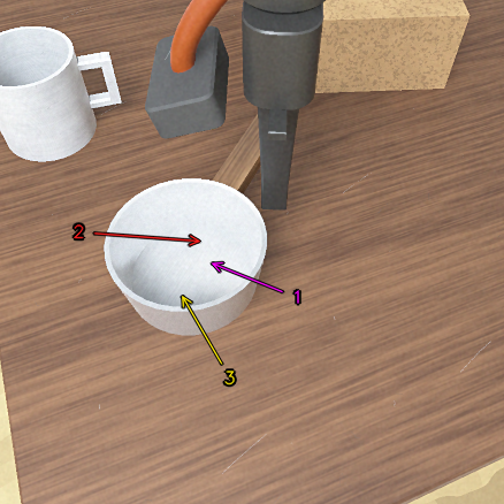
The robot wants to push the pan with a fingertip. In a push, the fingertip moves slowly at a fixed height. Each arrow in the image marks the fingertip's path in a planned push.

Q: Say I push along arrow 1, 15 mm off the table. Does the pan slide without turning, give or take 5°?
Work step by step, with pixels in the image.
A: The push goes from (282, 291) to (212, 263).
In the image, it goes mostly left.
The center of mass is at (195, 254).
The push's line passes through the center of mass.
Pushing left, through the center of mass, slides it with almost no turn.
Answer: Yes
